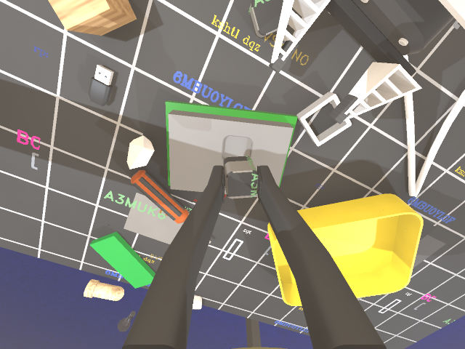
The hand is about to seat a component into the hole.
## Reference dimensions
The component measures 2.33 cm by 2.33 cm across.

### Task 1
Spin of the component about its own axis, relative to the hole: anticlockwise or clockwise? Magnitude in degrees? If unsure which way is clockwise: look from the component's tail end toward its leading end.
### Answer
anticlockwise, 7°
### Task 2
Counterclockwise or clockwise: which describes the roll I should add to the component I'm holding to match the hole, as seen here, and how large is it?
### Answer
Clockwise, 7°.
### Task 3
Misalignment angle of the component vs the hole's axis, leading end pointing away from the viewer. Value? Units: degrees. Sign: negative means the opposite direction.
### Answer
-1
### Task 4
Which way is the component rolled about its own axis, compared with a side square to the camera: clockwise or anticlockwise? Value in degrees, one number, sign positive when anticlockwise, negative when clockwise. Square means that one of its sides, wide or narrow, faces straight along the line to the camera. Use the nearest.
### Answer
-16
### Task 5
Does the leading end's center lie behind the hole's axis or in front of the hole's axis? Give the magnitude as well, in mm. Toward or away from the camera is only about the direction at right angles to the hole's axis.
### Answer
behind, 5.3 mm
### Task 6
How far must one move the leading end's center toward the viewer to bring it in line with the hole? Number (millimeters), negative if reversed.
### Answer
5.3
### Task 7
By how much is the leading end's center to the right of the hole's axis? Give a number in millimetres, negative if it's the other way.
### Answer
-0.5
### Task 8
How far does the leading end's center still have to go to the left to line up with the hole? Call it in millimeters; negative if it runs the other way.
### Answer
-0.5
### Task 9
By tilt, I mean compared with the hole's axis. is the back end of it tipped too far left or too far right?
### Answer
right
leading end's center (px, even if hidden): (237, 169)
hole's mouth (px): (236, 150)
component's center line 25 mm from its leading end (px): (242, 185)
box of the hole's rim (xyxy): [221, 135, 253, 164]
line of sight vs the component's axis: 29°
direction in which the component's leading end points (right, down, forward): [-0.12, -0.49, 0.87]
